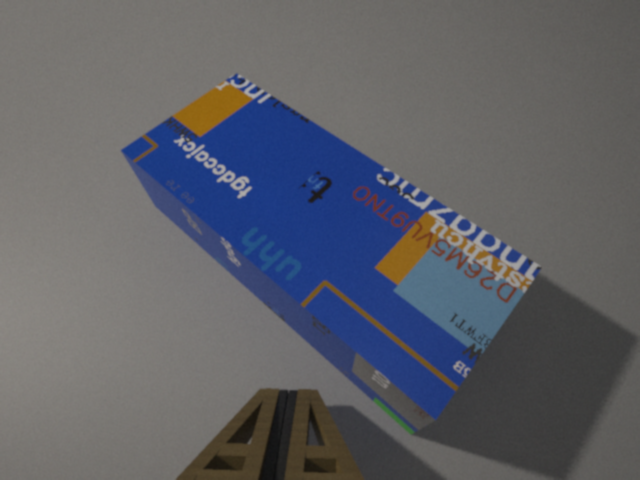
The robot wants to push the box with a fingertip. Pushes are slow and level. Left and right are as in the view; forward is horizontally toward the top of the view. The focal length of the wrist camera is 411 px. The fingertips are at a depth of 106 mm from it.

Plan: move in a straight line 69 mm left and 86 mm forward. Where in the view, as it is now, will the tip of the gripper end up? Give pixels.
[109, 149]

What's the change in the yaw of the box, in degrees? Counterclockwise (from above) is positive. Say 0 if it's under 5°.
0

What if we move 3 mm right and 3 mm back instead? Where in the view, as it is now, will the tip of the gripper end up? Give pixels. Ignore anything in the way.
[299, 407]

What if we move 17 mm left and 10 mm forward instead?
[226, 356]
